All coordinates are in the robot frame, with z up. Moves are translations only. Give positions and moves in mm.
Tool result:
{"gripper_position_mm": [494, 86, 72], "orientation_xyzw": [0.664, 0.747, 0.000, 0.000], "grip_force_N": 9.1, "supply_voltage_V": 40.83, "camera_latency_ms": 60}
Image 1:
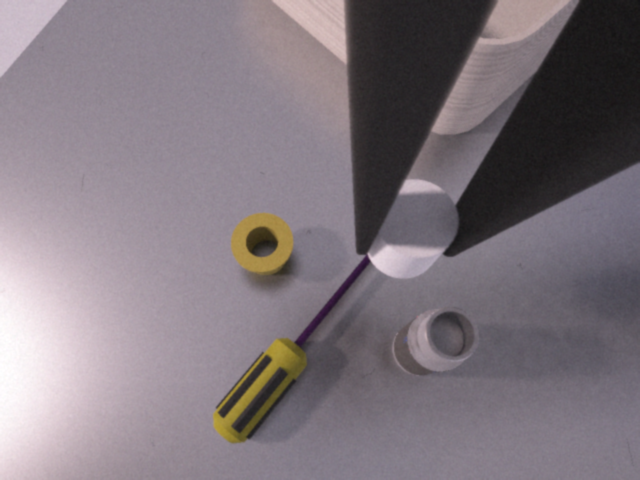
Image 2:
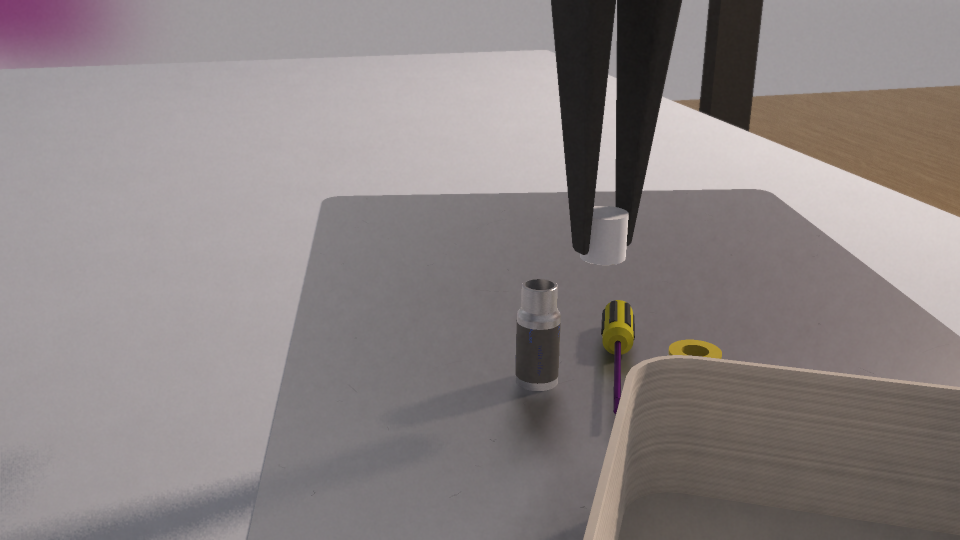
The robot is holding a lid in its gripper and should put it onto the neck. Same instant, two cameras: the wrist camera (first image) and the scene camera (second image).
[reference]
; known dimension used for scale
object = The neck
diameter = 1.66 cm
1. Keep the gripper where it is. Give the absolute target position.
[494, 86, 72]
